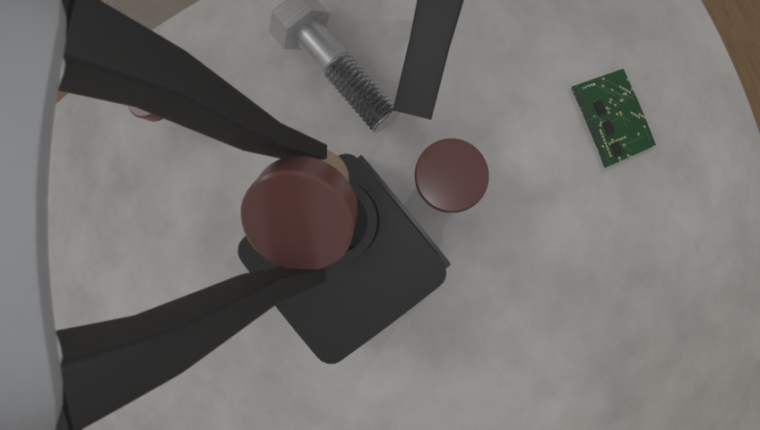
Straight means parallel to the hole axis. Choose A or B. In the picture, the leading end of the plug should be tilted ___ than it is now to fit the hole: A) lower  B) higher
A

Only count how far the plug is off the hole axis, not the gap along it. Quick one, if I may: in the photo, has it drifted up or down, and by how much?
Up, 17.5 mm

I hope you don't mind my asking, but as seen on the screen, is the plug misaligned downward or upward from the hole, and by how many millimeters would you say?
Upward, 17.5 mm

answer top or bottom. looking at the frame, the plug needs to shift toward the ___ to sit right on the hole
bottom

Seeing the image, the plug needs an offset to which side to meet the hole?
The right

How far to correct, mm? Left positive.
-5.1 mm
